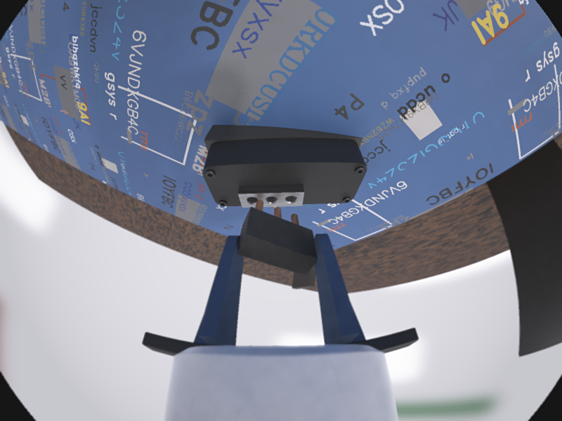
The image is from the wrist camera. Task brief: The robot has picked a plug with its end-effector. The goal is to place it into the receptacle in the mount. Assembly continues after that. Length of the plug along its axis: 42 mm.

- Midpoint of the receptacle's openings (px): [271, 200]
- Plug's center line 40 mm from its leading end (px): [278, 254]
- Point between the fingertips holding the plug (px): [278, 241]
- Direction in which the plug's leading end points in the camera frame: [-0.03, -0.51, 0.86]
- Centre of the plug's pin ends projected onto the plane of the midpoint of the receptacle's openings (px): [277, 204]

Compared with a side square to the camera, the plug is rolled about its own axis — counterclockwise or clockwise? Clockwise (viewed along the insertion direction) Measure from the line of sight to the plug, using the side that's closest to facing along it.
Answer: Clockwise

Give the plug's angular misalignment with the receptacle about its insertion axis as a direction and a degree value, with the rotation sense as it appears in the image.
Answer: clockwise 27 deg

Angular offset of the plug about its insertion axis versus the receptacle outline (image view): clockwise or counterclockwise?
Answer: clockwise

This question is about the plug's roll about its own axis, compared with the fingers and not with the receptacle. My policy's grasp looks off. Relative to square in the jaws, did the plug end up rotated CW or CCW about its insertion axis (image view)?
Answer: CW

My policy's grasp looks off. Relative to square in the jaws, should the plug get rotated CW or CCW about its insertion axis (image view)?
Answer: CCW

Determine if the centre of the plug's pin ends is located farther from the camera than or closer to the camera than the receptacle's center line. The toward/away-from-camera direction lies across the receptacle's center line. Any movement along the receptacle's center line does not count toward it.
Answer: Farther

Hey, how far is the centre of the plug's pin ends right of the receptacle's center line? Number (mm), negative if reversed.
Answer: +3.6

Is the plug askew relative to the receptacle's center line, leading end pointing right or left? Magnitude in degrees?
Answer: Right, 1°

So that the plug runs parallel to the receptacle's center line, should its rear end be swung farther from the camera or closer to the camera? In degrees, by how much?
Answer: Farther, 27°

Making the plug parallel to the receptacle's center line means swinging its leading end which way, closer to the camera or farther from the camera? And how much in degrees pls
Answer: Closer, 27°
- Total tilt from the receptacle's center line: 27°
